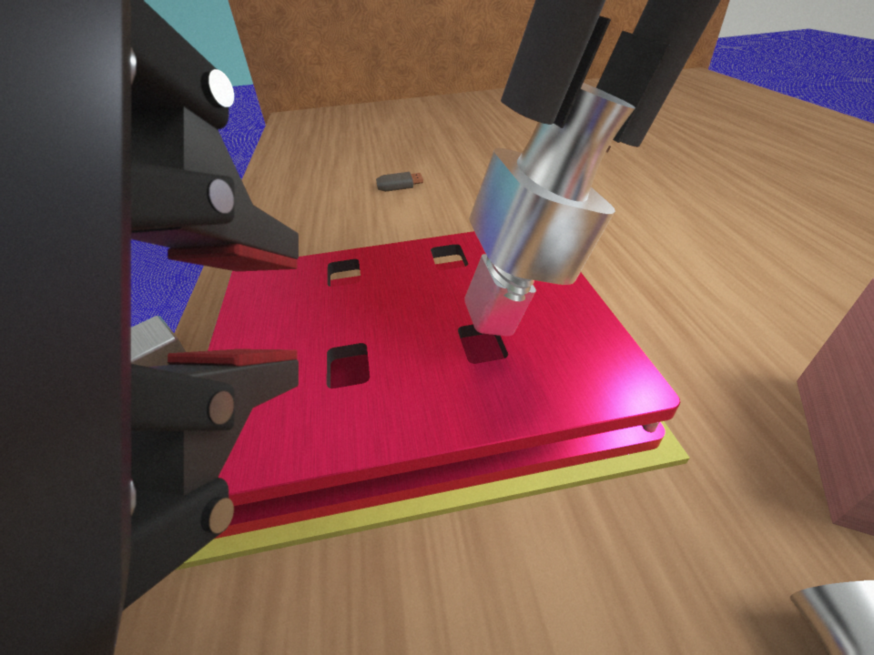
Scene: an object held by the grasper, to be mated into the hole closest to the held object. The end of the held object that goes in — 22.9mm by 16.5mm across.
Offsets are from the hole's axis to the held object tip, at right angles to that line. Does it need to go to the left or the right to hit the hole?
left

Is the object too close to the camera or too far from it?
Too far

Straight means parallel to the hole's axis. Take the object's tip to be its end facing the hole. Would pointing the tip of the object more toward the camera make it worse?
Yes

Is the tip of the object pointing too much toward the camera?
Yes

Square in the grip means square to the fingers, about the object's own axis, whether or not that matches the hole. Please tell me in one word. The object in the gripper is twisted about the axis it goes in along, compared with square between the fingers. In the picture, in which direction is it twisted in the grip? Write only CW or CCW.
CW

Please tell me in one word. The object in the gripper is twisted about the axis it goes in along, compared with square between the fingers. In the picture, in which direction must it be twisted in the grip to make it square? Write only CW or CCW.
CCW

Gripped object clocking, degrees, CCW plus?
-10°

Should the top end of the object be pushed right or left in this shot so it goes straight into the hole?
Left.

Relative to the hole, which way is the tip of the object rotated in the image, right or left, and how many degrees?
Left, 19 degrees

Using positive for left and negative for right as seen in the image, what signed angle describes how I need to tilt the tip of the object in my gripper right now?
-19°
